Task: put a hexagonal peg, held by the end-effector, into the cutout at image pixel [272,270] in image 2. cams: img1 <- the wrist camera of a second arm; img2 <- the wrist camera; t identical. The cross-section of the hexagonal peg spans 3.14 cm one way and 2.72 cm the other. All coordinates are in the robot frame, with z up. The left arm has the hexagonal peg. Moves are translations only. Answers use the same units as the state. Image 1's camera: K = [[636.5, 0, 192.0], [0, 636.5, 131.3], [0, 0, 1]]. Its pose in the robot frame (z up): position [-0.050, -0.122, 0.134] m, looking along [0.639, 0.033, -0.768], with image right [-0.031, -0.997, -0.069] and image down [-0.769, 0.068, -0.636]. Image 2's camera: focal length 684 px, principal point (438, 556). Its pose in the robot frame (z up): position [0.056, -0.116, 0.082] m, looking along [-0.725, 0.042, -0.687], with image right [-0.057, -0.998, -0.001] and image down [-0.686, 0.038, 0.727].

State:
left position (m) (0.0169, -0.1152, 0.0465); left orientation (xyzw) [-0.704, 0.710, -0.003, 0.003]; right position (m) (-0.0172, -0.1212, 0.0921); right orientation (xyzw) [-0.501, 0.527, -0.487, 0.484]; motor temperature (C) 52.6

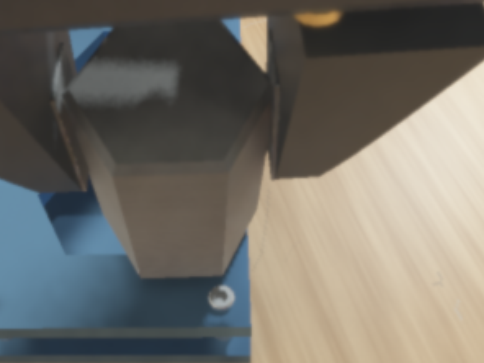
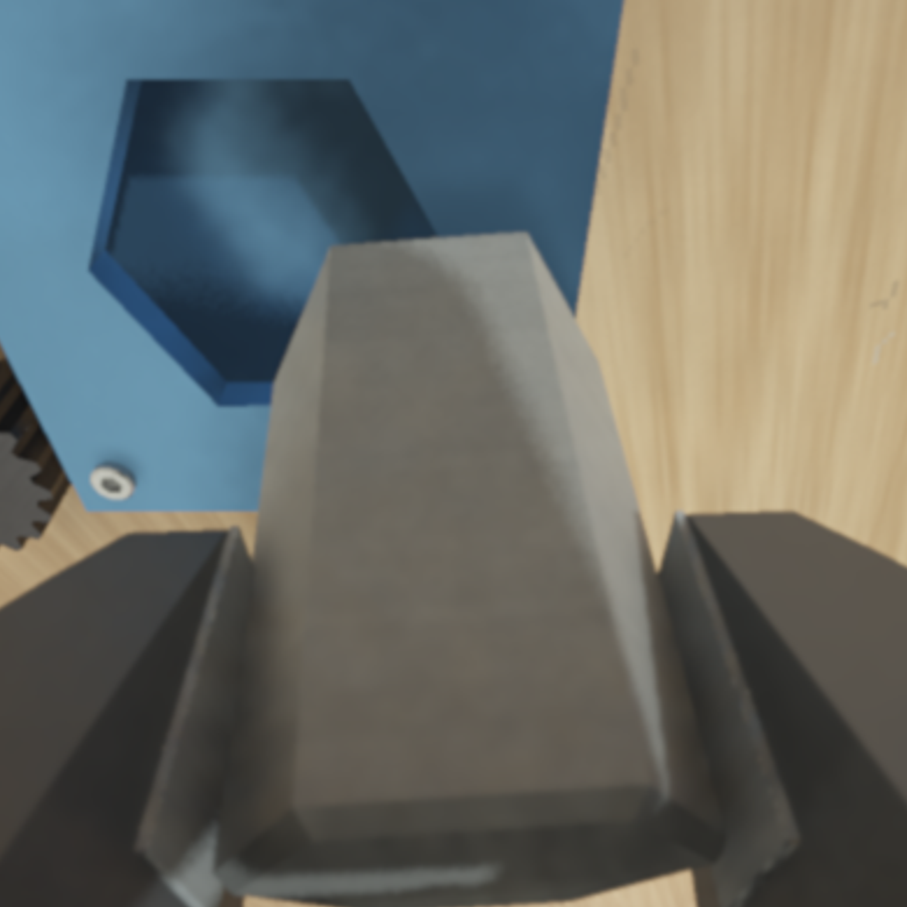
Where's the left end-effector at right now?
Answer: (0.0169, -0.1152, 0.0465)
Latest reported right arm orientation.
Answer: [-0.501, 0.527, -0.487, 0.484]
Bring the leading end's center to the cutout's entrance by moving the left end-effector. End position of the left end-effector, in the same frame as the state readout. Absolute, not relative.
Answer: (0.0254, -0.1005, 0.0431)
